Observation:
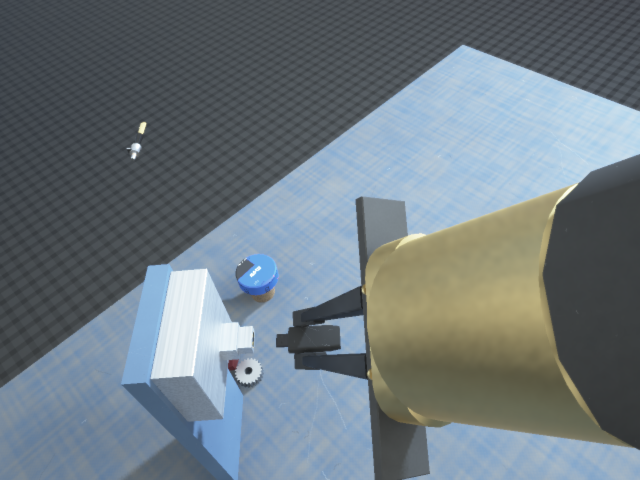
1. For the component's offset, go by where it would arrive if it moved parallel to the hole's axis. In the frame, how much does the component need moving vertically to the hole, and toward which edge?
1.8 mm, toward the top edge
